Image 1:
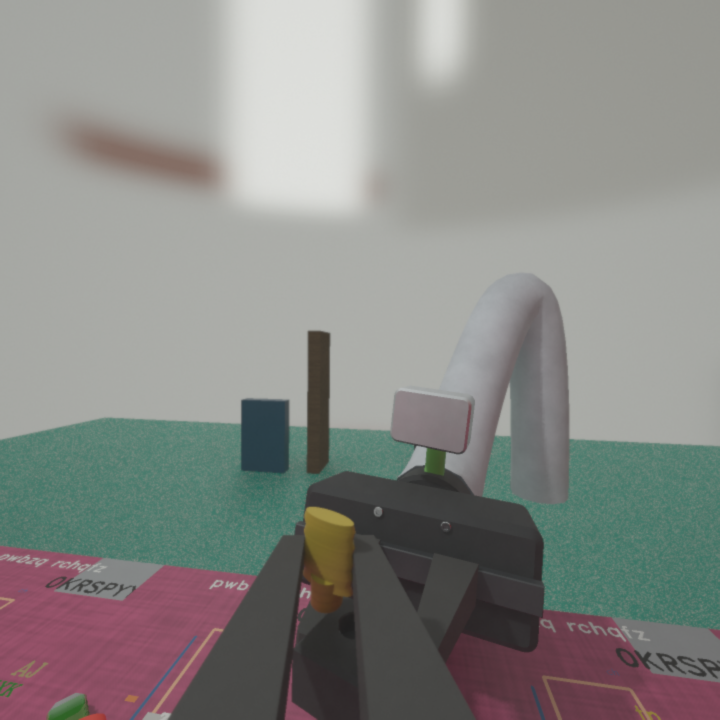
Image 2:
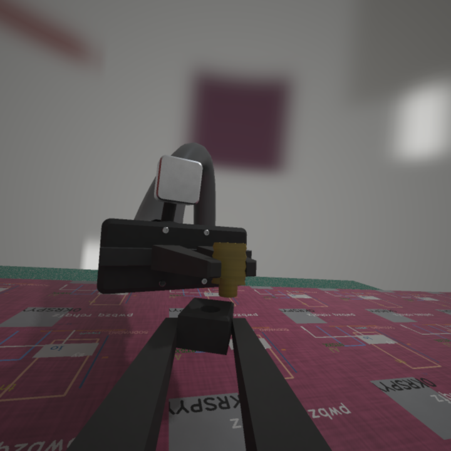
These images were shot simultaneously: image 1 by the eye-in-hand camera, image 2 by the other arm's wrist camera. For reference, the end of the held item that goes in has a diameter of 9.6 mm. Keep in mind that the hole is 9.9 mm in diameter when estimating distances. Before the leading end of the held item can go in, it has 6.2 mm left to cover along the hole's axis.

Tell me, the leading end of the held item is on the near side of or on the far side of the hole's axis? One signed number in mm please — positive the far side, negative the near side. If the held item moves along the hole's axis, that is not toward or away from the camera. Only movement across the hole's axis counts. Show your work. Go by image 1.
Image 1: tip at (326, 601), hole at (355, 624)
Image 2: tip at (227, 295), hole at (209, 308)
Let g be the gap along the axis, d the offset away from image 1's camera, and s the offset to the right in image 1
s ≈ -8.7 mm
In image 1 it looks 5.4 mm out along the axis: 0.78 g + 0.62 d + 0.03 s = 5.4
In image 2 it looks 6.6 mm out along the axis: 0.94 g - 0.31 d - 0.13 s = 6.6
Solving: g = 6.2 mm, d = 1.3 mm
Final answer: 1.3
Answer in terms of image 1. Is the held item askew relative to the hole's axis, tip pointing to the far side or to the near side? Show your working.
If it were straight, the held item would be seen about 54° from end-on
It's seen about 50° from end-on
Its tail end leans 54 - 50 = 4° to the near side, so its tip points to the far side
Final answer: Far side
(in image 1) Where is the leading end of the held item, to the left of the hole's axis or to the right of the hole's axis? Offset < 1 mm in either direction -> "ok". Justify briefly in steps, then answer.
Tip at (326, 601), hole at (355, 624)
Gap along the axis ≈ 6.2 mm
Pushed straight in, it lands at (325, 621)
Its miss has a component of 29.6 px left
Scale that way ≈ 3.39 px/mm
Offset = 29.6 / 3.39 = 8.7 mm
Final answer: Left
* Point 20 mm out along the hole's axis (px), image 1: (357, 558)
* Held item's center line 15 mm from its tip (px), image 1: (328, 553)
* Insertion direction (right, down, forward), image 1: [-0.03, 1.00, 0.04]
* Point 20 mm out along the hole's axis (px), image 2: (212, 267)
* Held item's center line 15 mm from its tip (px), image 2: (229, 265)
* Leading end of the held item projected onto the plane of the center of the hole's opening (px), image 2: (226, 307)
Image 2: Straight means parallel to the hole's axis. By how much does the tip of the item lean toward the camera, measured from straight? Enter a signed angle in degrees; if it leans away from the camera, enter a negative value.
3°
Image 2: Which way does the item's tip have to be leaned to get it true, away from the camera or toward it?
Away
